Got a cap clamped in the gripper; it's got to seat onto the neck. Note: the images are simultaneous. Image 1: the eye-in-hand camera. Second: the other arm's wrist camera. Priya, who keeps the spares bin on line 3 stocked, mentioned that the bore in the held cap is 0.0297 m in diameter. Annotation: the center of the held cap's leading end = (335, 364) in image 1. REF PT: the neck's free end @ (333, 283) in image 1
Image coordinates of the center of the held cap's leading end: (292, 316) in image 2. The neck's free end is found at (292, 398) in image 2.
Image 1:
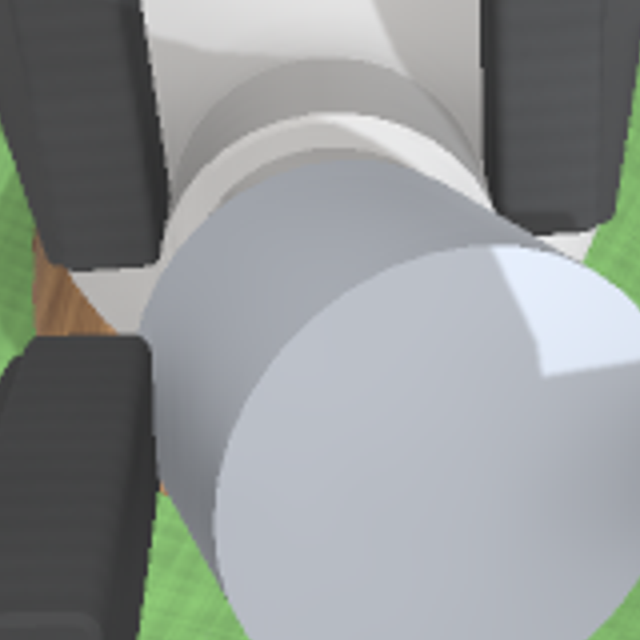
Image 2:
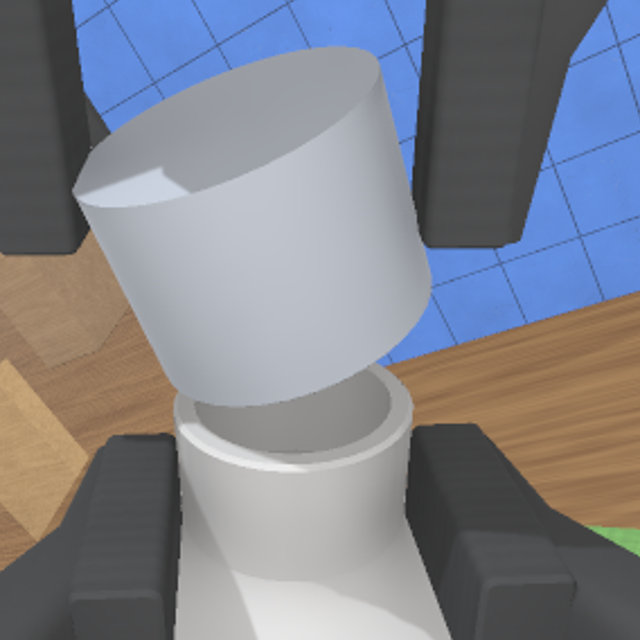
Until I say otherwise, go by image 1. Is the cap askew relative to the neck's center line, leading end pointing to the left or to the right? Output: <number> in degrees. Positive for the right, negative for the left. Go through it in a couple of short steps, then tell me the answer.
Leading end at (335, 364)
20 mm back along its center line: (438, 468)
If it were straight, that would be at (345, 504)
The difference has a component of 95.3 px to the right
At about 15.31 px/mm, that's 95.3 / 15.31 = 6.2 mm
Its rear end leans asin(6.2 / 20) = 18° that way, so its leading end points to the left
=> -18
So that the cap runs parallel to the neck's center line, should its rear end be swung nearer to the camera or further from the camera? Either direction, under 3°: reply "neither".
Further
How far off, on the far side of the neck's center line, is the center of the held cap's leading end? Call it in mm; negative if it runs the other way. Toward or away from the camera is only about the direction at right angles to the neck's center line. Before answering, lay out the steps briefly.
Image 1: leading end at (335, 364), neck at (333, 283)
Image 2: leading end at (292, 316), neck at (292, 398)
Let g be the gap along the axis, d the offset away from image 1's camera, and s the offset to the right in image 1
s ≈ -0.3 mm
In image 1 it looks 6.2 mm out along the axis: 0.41 g + 0.91 d = 6.2
In image 2 it looks 9.4 mm out along the axis: 0.86 g + 0.51 d - 0.03 s = 9.4
Solving: g = 9.4 mm, d = 2.6 mm
=> 2.6
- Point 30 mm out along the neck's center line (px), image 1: (347, 475)
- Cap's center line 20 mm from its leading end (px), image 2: (232, 155)
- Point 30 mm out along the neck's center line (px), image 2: (291, 138)
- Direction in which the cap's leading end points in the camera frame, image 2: [0.34, 0.72, 0.60]
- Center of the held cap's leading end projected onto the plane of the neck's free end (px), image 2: (292, 386)
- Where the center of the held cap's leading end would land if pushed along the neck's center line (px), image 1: (332, 312)
